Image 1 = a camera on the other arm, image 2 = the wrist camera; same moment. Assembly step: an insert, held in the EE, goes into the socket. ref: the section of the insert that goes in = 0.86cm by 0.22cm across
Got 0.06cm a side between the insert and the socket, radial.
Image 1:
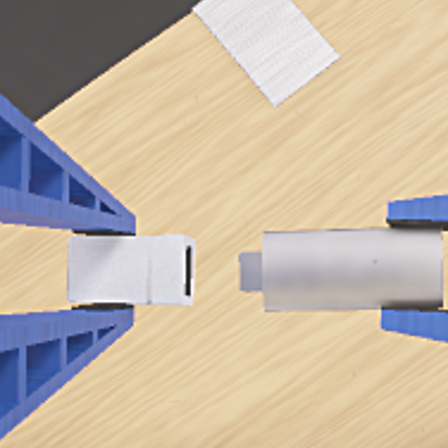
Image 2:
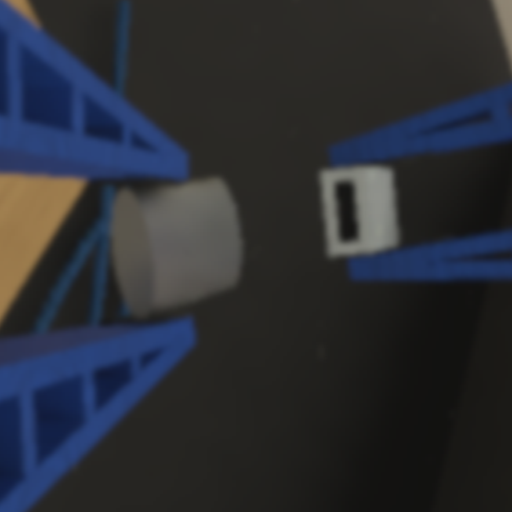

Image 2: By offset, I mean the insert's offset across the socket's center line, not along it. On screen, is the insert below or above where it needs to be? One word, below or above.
below
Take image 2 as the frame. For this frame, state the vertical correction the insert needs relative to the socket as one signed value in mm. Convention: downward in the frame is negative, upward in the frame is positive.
+3 mm
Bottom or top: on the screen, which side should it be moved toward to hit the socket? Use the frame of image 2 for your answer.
top
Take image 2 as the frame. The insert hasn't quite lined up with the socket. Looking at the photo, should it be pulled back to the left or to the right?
It should be pulled back to the right.
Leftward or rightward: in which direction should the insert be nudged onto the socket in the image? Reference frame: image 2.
Rightward
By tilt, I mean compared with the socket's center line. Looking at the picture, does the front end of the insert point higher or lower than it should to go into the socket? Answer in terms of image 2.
higher
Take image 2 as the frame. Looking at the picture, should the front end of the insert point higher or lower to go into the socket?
lower
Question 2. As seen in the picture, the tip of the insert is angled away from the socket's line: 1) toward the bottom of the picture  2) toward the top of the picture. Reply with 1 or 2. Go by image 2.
2
